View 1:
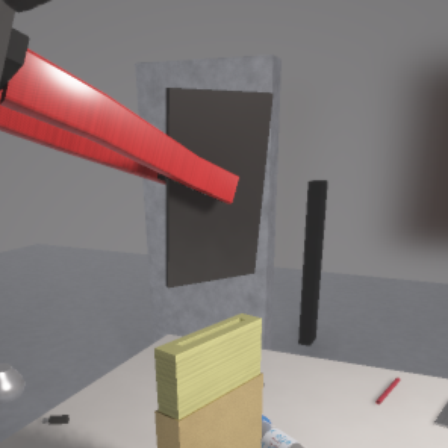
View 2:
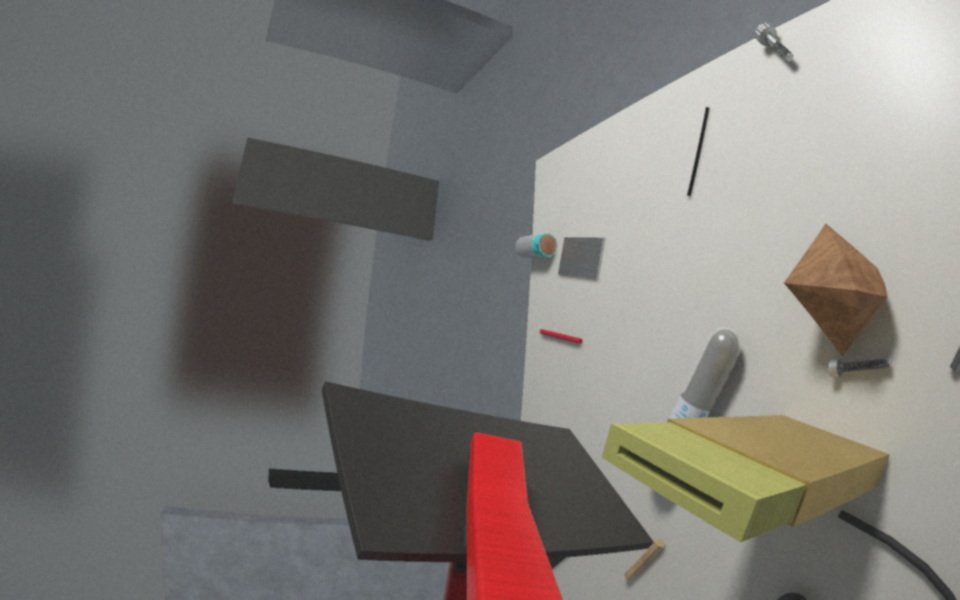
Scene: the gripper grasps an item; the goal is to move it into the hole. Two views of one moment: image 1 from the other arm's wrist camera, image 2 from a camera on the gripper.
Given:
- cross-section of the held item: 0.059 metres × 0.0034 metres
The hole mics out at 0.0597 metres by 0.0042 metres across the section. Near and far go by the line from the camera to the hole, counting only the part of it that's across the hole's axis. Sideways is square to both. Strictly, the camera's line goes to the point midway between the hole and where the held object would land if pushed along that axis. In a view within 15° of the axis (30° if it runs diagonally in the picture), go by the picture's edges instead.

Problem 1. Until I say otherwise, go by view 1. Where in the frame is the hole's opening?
(213, 330)
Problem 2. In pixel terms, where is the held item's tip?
(212, 279)
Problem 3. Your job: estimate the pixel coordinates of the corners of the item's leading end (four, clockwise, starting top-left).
(165, 286), (251, 271), (254, 273), (168, 288)
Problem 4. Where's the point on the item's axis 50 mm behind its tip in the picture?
(217, 192)
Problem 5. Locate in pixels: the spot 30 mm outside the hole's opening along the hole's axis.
(212, 283)
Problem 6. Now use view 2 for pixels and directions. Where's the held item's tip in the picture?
(606, 484)
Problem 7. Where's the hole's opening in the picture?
(665, 476)
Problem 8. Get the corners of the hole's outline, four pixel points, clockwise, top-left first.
(619, 445), (723, 503), (719, 513), (617, 453)
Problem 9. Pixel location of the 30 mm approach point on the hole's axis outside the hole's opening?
(611, 483)
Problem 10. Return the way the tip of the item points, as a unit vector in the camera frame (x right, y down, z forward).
[0.81, 0.27, 0.51]
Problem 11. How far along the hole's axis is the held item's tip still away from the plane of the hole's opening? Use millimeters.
32.3 mm
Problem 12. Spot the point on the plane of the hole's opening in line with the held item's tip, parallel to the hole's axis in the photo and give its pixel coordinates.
(665, 477)
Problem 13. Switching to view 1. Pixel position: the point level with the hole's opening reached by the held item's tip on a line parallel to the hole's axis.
(212, 330)
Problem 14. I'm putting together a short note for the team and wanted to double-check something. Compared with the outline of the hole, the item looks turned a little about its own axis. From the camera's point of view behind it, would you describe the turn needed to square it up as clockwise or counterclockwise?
Counterclockwise
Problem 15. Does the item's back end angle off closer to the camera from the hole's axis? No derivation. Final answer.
yes
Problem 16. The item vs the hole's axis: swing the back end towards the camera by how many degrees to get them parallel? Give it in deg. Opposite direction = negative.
-8
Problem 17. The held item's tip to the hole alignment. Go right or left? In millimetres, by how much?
right, 0.2 mm
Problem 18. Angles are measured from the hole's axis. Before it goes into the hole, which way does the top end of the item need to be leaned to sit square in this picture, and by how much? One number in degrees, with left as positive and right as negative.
4°
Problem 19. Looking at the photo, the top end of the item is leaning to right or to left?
right
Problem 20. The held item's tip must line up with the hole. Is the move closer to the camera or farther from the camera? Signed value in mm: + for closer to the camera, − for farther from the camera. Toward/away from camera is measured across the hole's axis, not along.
0.1
